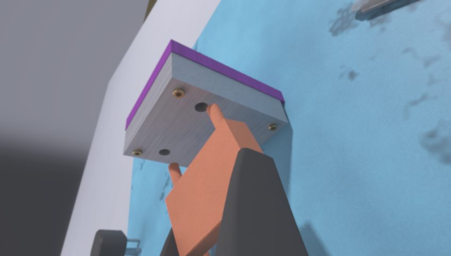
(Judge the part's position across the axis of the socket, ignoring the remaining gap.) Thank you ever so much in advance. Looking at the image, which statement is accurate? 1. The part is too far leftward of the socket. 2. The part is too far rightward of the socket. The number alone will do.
2
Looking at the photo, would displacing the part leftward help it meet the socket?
Yes
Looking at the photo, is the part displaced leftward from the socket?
No
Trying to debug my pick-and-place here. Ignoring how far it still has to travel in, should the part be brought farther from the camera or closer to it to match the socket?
Farther
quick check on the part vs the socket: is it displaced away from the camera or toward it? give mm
toward the camera, 3.5 mm
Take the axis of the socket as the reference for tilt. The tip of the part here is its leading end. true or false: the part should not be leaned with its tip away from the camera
true
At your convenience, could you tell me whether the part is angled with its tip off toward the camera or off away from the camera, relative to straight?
Away
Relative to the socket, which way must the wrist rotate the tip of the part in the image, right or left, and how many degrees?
Right, 14.0 degrees
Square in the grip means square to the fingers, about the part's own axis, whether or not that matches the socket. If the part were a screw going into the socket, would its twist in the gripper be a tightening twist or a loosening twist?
It would be a tightening twist of 8.2 degrees.
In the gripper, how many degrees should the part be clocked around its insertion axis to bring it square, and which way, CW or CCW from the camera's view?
8.2° CCW
